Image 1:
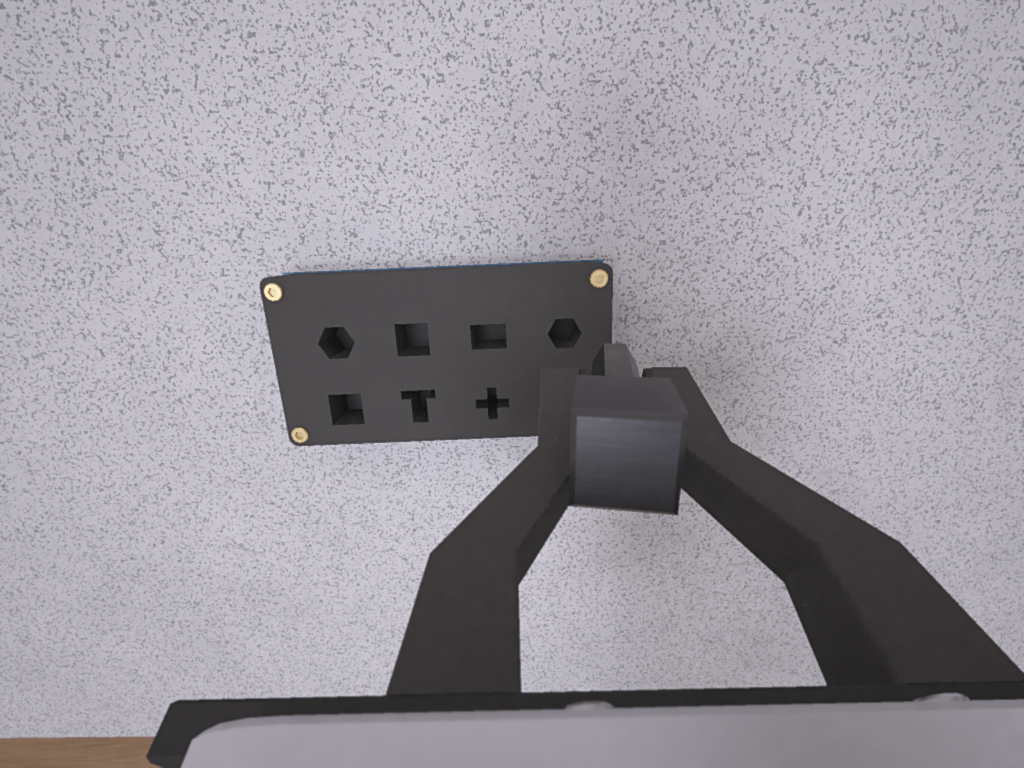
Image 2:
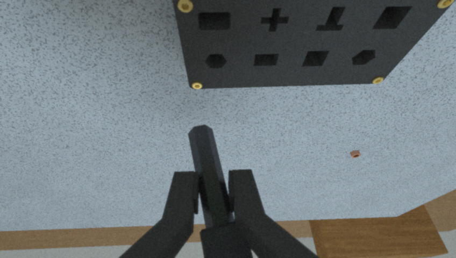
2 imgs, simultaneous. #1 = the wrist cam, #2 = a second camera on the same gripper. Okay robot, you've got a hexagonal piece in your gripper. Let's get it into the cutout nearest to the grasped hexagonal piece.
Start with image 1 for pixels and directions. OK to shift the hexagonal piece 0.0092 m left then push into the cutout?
Not yet. Tilt the hexagonal piece's rear end 10.9° right, pivoting on its leading end. Then make that move, and push it straight in.
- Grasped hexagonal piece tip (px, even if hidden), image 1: [613, 360]
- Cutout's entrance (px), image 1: [564, 333]
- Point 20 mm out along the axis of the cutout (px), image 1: [571, 344]
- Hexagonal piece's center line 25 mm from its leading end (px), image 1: [616, 385]
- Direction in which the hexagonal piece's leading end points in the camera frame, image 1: [0.18, -0.28, 0.94]
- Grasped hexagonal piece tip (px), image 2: [199, 129]
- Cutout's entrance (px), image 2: [215, 61]
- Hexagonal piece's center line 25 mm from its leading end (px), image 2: [210, 177]
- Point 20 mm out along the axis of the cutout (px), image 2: [216, 89]
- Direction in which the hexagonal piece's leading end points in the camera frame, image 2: [-0.24, -0.86, 0.45]
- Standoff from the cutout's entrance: 0.0446 m
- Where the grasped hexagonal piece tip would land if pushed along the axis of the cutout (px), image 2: [200, 61]
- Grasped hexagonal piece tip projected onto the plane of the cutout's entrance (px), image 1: [588, 333]
